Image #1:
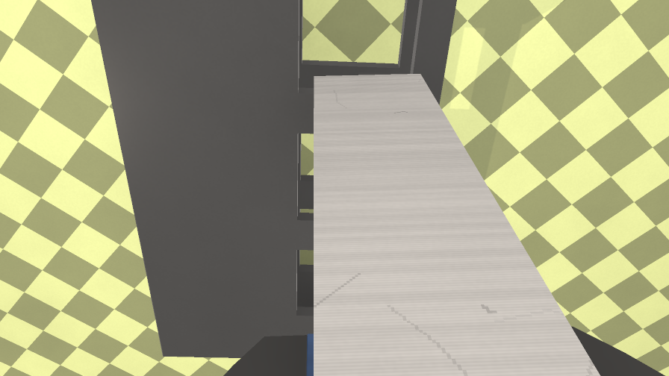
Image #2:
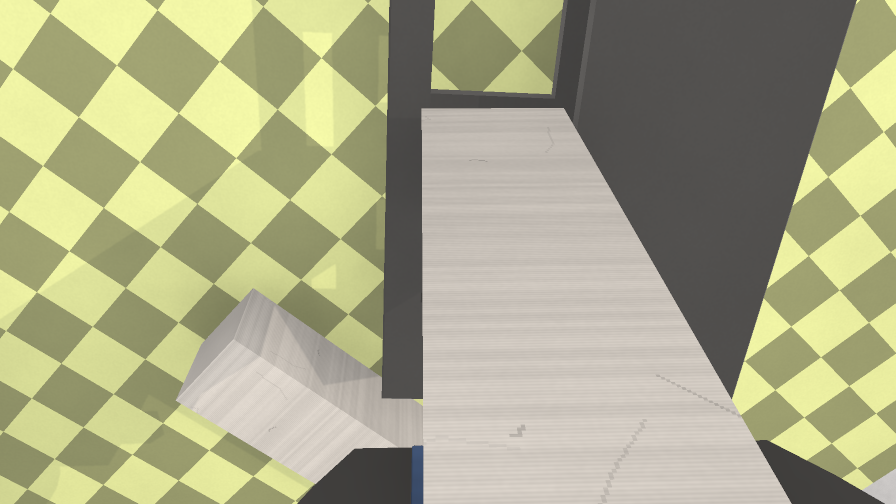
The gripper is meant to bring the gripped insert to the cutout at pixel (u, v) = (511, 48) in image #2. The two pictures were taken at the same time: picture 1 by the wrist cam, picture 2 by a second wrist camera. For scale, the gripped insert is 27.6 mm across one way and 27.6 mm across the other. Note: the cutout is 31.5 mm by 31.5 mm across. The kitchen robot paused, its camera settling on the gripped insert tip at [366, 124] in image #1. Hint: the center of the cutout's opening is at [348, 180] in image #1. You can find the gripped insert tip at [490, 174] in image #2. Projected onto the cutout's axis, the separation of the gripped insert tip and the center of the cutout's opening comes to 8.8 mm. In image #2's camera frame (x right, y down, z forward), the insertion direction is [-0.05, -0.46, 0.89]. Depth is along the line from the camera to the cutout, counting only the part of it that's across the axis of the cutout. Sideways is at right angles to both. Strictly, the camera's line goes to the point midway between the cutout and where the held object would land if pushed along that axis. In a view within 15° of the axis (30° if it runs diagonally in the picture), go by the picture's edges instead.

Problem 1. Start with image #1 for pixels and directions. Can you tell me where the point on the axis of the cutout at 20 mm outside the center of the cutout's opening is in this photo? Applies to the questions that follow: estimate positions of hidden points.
[350, 218]
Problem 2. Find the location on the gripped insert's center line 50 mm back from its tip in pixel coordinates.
[389, 228]
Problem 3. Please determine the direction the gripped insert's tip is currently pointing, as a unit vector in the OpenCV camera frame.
[-0.03, -0.50, 0.87]
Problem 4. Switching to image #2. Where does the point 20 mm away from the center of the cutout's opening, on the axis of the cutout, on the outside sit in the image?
[527, 70]
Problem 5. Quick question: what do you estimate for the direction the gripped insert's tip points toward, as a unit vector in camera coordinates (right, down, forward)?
[-0.03, -0.50, 0.87]
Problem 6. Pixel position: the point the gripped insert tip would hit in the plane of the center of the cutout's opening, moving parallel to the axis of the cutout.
[485, 159]
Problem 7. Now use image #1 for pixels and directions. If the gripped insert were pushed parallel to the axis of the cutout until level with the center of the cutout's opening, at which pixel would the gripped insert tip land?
[364, 111]
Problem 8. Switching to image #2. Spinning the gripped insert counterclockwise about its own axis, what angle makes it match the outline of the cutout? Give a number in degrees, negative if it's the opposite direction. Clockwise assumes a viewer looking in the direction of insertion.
-3
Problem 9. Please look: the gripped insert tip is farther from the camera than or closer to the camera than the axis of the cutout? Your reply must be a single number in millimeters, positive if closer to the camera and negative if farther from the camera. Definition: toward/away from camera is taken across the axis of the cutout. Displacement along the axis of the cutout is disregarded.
-18.9
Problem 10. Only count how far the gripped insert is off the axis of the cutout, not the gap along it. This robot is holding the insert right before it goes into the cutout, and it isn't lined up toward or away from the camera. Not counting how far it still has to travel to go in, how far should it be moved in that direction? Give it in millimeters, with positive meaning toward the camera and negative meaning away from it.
+18.9 mm
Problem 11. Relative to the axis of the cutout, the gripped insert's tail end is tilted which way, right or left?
left
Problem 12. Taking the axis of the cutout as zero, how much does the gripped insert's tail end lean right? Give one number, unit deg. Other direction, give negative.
-2
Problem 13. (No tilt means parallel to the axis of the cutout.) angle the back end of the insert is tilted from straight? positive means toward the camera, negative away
-2°
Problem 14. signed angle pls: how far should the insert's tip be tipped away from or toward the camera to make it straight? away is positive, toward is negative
+2°
